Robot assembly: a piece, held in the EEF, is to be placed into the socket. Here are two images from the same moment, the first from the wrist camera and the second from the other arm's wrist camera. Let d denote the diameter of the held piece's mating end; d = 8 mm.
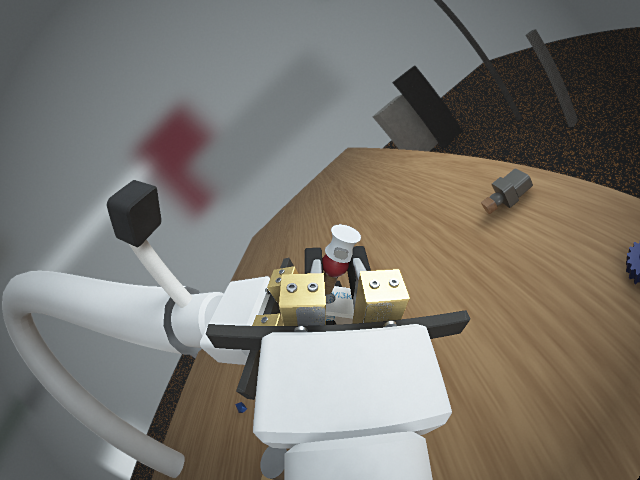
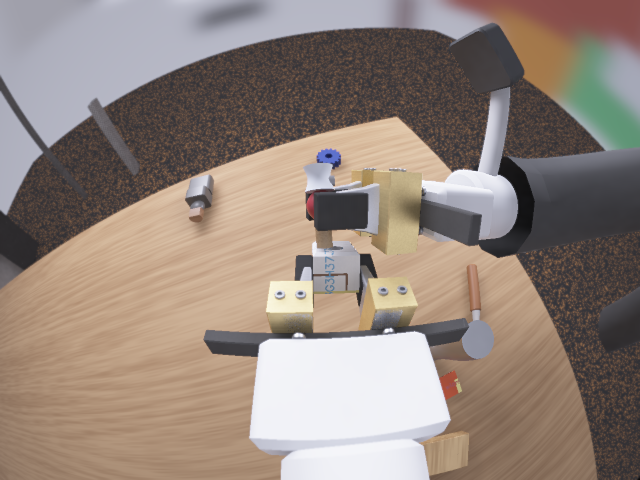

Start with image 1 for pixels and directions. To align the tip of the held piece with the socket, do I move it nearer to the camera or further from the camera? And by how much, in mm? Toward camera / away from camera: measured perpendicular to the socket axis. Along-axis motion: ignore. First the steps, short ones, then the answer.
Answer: Image 1: tip at (325, 289), socket at (327, 297)
Image 2: tip at (324, 247), socket at (334, 248)
Let g be the gap along the axis, d the offset away from image 1's camera, and s the offset to the right in image 1
s ≈ -2.0 mm
In image 1 it looks 4.3 mm out along the axis: 0.64 g + 0.77 d + 0.01 s = 4.3
In image 2 it looks 0.2 mm out along the axis: 0.97 g - 0.02 d + 0.23 s = 0.2
Solving: g = 0.8 mm, d = 5.0 mm
=> 5.0 mm nearer
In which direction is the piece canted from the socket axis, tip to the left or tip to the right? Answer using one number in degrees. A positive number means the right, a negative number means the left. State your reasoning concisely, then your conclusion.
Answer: Tip at (325, 289)
30 mm back along its center line: (340, 249)
If it were straight, that would be at (330, 250)
The difference has a component of 9.3 px to the right
At about 2.0 px/mm, that's 9.3 / 2.0 = 4.6 mm
Its tail end leans asin(4.6 / 30) = 9° that way, so its tip points to the left
=> -9
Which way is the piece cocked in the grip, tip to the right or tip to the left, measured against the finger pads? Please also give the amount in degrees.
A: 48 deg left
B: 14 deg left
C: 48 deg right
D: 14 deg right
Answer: B
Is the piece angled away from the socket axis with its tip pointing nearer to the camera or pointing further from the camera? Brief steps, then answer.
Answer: Tip at (325, 289)
30 mm back along its center line: (340, 249)
If it were straight, that would be at (330, 250)
The difference has a component of 2.3 px further from the camera
At about 1.27 px/mm, that's 2.3 / 1.27 = 1.8 mm
Its tail end leans asin(1.8 / 30) = 3° that way, so its tip points nearer to the camera
=> nearer
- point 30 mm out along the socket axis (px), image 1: (333, 258)
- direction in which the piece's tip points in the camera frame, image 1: [-0.22, 0.80, 0.56]
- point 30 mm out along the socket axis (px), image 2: (334, 187)
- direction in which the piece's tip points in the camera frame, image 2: [0.09, 1.00, 0.04]
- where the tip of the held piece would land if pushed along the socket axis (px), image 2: (324, 249)
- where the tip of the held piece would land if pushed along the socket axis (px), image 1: (325, 290)
